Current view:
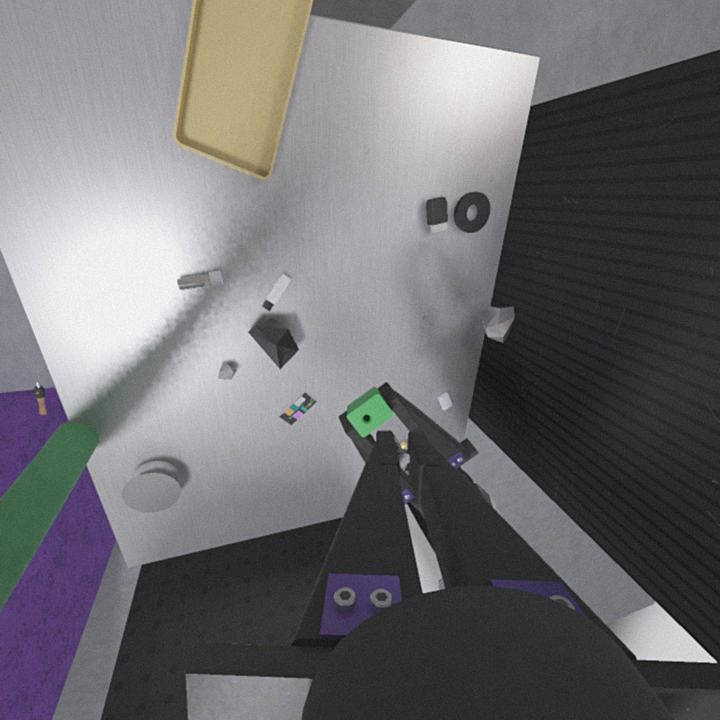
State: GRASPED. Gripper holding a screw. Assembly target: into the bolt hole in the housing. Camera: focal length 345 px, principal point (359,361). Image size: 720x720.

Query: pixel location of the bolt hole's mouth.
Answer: (366,418)
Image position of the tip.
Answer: (388,433)
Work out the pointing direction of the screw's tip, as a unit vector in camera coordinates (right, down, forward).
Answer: [-0.10, -0.13, 0.99]
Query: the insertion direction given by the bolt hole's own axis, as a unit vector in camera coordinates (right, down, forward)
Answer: [-0.04, -0.14, 0.99]
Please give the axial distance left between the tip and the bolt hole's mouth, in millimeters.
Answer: 29
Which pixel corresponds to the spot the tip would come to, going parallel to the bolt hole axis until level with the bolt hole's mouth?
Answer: (384,419)
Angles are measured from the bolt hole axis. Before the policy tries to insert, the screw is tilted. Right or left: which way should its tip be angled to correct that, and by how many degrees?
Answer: Right, 3.7 degrees
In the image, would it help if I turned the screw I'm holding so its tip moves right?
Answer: Yes
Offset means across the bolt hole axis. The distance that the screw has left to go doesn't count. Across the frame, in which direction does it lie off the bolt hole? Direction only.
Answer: right
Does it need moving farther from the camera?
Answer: No.
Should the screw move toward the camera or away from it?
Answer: toward
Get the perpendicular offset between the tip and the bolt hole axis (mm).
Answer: 12
